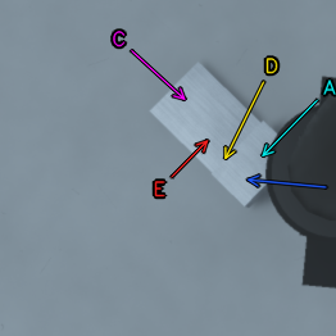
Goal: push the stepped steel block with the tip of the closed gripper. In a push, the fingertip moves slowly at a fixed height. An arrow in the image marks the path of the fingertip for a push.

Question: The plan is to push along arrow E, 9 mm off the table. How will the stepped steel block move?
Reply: It slides, and turns clockwise by about 25° (seen from above).
